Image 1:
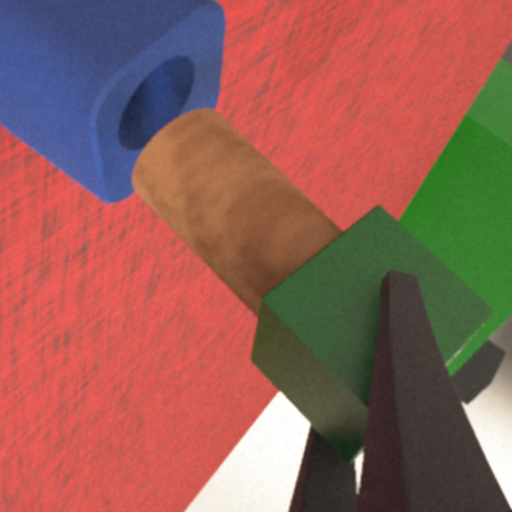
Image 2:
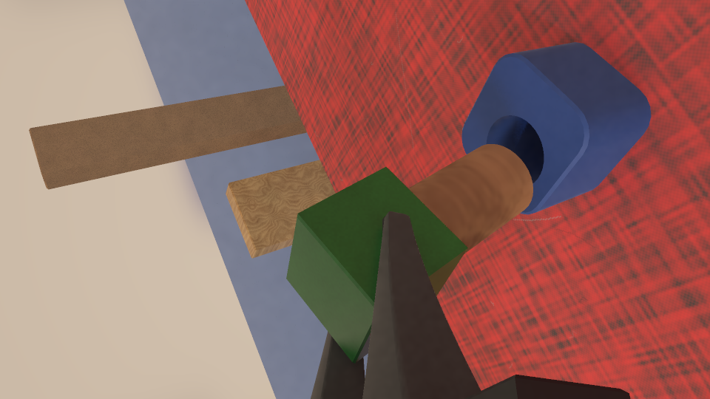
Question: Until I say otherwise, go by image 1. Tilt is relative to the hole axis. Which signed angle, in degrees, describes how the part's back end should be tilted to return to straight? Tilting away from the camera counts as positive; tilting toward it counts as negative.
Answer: +7°
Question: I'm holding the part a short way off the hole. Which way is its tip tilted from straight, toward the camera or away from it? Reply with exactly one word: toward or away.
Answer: away
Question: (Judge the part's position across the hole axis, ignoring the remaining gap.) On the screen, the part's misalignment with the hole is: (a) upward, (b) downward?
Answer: (b) downward
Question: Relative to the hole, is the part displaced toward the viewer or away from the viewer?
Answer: Toward the viewer
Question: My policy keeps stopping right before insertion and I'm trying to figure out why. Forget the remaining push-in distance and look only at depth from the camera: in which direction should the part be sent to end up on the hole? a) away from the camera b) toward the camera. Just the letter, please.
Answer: a
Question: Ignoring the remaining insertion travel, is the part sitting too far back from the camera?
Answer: No.
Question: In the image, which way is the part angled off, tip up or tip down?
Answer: Tip up
